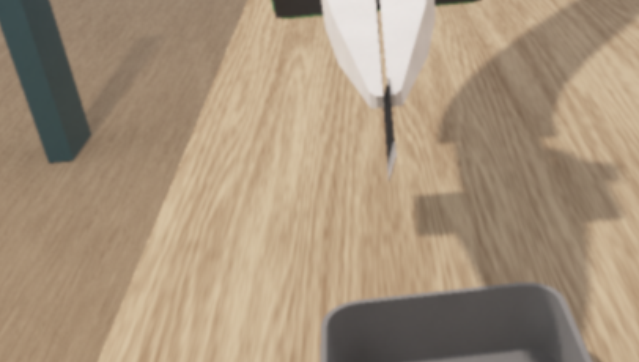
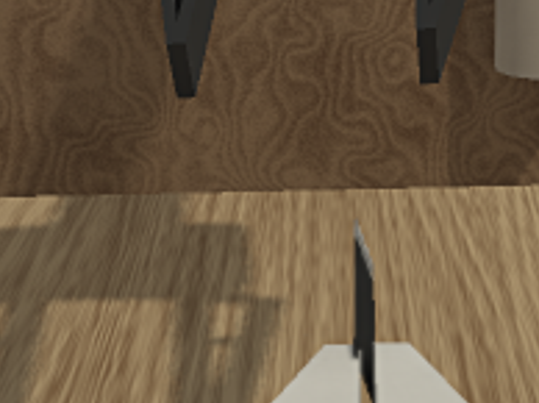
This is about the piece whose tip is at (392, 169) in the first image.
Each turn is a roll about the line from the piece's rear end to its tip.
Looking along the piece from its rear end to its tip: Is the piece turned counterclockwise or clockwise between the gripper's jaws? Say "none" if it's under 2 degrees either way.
counterclockwise

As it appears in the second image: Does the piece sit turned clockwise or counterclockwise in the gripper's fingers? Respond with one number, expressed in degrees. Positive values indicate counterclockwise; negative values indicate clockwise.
18.7

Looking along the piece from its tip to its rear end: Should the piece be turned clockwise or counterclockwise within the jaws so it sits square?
counterclockwise
